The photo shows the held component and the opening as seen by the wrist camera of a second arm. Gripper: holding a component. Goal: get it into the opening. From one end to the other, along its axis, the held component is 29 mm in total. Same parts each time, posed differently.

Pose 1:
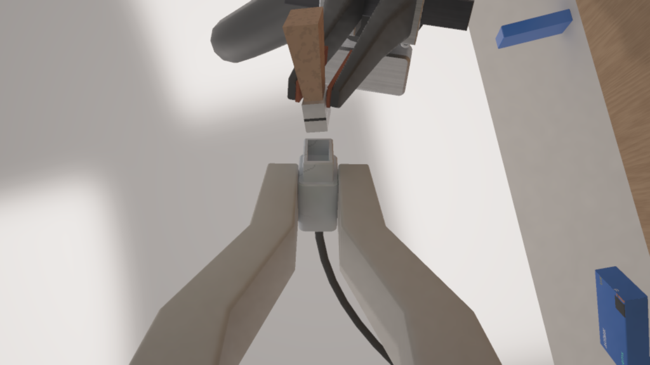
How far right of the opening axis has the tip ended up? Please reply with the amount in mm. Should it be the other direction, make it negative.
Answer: 0
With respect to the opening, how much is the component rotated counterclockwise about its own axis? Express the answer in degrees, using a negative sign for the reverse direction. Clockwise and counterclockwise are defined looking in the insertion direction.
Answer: -5.5
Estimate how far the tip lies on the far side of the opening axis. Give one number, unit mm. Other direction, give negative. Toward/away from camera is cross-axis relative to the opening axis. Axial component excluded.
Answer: -2
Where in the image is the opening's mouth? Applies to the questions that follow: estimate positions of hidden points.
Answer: (318, 149)
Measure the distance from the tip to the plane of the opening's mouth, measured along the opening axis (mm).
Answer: 10 mm

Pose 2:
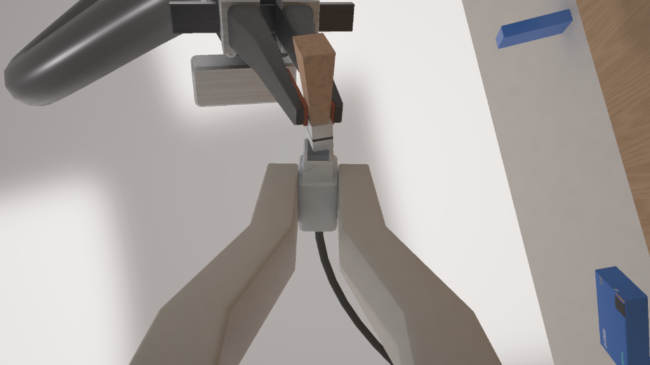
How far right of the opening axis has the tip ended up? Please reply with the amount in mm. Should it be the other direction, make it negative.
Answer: 0
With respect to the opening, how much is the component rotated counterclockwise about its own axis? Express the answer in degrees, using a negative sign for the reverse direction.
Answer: 13.0
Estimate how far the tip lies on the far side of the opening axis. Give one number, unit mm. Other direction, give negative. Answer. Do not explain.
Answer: 2
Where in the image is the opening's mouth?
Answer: (318, 149)
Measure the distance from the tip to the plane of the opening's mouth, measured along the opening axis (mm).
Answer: 2 mm

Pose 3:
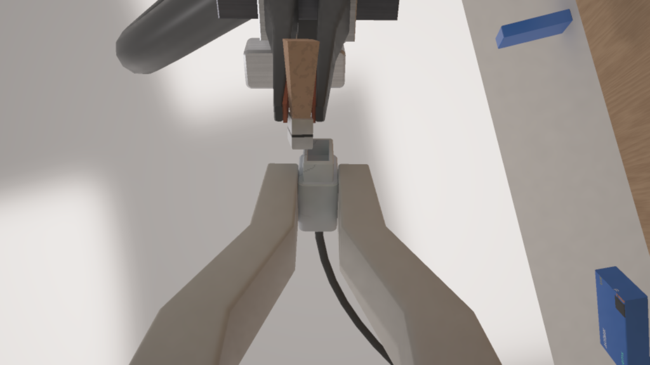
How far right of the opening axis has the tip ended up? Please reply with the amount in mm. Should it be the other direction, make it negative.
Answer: -5
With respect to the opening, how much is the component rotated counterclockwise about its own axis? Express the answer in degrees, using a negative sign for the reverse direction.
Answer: 9.4
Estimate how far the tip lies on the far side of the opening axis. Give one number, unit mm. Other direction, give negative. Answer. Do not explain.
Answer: 0
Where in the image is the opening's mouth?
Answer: (318, 149)
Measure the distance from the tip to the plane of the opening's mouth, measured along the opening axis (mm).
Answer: 2 mm

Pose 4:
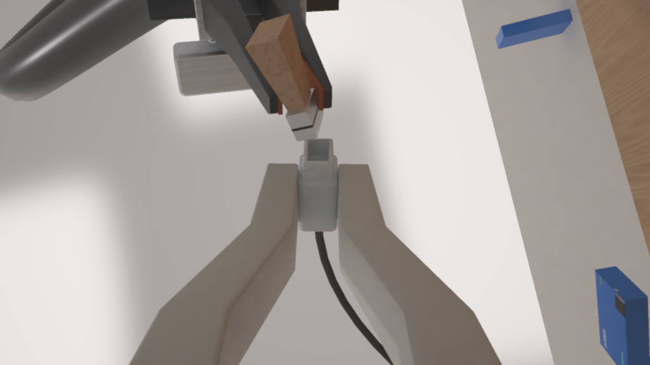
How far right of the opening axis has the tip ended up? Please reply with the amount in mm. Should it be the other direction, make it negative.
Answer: -2
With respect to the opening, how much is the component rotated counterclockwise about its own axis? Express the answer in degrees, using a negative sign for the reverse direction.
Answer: -10.3
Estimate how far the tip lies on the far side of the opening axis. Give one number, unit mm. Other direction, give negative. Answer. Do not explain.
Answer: -4
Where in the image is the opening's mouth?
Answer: (318, 149)
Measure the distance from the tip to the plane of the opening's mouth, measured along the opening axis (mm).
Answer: 9 mm

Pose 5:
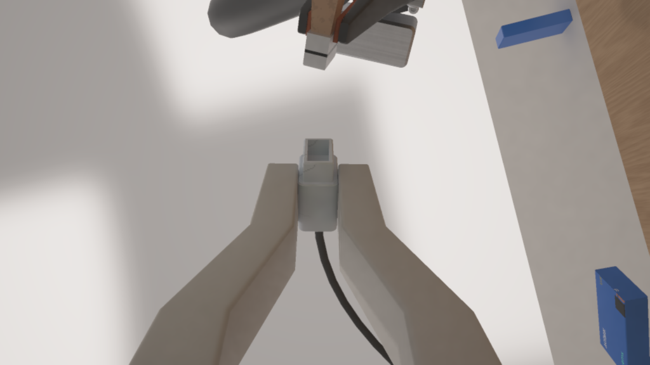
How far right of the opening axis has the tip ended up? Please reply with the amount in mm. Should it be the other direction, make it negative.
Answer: 0
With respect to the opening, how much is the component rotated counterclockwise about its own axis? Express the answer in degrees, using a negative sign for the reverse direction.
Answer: -14.5
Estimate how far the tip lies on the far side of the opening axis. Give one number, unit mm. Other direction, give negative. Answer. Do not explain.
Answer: 1
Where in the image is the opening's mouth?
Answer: (318, 149)
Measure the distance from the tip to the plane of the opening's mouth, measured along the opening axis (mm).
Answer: 26 mm

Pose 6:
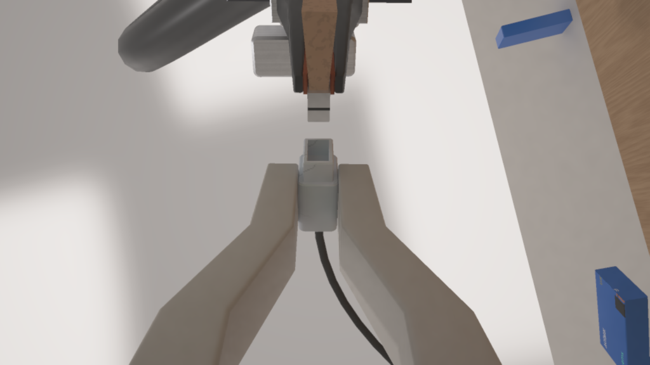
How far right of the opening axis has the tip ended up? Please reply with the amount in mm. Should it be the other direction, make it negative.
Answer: 0
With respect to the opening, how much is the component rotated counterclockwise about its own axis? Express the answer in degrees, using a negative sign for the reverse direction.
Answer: 0.0
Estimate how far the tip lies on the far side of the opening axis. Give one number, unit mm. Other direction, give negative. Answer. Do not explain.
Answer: 0
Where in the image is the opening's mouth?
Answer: (318, 149)
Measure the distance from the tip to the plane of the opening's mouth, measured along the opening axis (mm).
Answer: 12 mm

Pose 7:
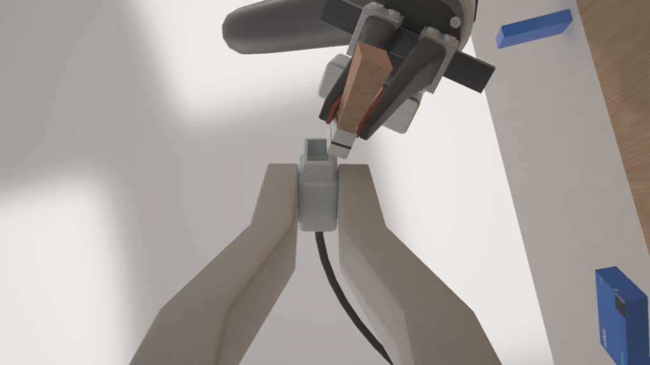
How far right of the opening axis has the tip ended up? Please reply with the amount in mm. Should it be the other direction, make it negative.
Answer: 5
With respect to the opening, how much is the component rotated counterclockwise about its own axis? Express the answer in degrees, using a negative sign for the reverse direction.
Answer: 0.1
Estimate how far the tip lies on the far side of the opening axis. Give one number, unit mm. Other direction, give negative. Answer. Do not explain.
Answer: 0
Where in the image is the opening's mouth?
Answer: (318, 149)
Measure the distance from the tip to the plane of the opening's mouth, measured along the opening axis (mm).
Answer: 1 mm

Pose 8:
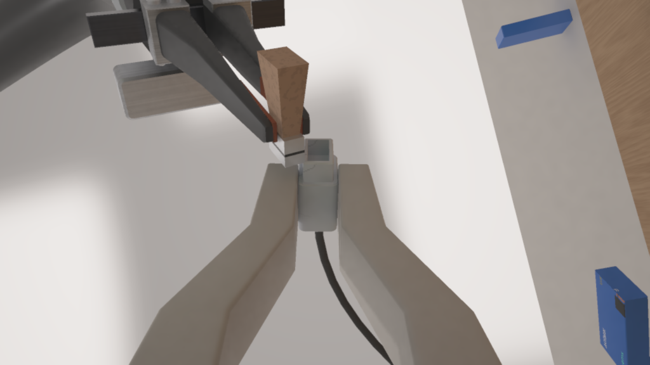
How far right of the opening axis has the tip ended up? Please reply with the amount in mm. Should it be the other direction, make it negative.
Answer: -9
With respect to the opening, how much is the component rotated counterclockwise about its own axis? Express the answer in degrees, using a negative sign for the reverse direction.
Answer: 27.0
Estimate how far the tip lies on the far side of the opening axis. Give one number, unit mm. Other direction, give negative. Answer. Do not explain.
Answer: -3
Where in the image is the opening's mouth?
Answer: (318, 149)
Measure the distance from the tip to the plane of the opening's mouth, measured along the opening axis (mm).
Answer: 0 mm
